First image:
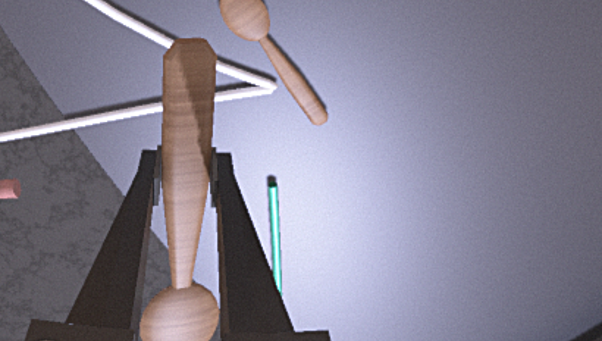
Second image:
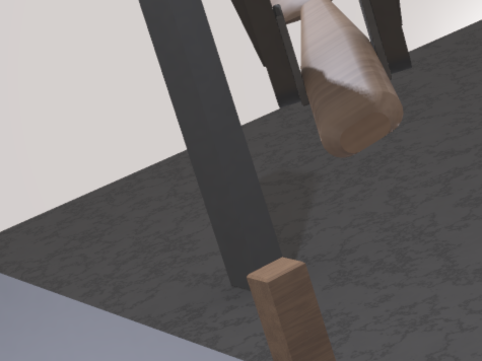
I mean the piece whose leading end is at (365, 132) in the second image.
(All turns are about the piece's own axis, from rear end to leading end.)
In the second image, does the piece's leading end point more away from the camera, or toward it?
toward

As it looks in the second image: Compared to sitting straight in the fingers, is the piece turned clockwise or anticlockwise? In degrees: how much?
16° anticlockwise
